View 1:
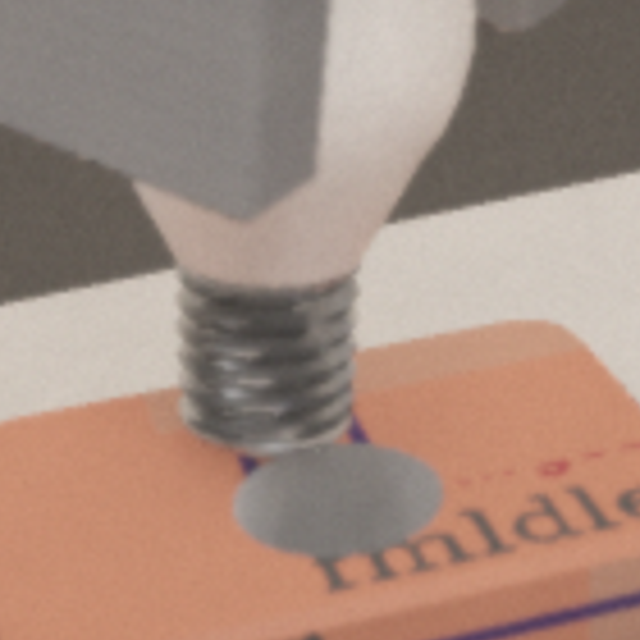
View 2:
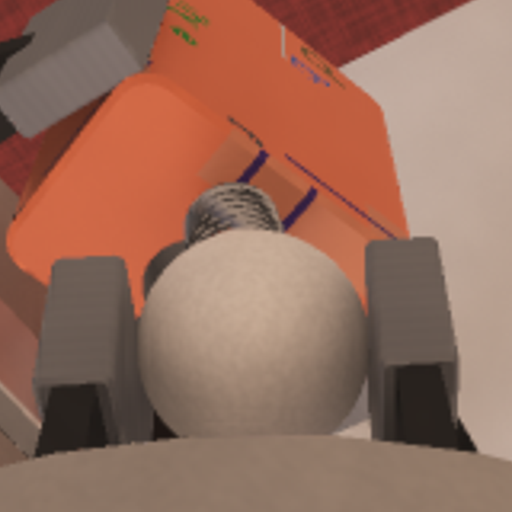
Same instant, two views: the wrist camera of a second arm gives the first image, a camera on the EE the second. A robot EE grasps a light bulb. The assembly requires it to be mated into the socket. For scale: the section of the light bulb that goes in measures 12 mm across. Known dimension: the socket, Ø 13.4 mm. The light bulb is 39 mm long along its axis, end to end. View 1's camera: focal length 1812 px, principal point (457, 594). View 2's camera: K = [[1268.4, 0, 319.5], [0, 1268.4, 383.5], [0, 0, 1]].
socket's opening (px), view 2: (195, 287)
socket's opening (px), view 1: (338, 497)
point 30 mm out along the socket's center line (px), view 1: (295, 27)
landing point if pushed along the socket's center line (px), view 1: (268, 429)
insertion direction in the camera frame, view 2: [-0.04, -0.54, 0.84]
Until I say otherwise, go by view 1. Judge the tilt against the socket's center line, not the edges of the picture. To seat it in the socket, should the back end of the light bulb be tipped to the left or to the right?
left
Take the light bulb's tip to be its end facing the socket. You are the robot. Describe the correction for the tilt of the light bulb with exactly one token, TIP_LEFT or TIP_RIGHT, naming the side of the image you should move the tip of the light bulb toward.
TIP_RIGHT
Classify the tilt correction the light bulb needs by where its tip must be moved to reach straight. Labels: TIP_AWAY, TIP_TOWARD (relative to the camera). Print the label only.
TIP_AWAY
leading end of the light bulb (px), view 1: (266, 418)
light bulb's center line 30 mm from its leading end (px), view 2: (257, 366)
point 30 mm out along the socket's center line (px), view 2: (182, 424)
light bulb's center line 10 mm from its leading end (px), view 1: (268, 279)
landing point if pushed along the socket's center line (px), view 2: (232, 221)
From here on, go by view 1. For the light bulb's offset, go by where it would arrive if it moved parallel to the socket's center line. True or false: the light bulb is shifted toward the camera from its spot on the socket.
False
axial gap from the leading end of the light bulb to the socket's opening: 0.8 mm
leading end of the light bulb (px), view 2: (232, 224)
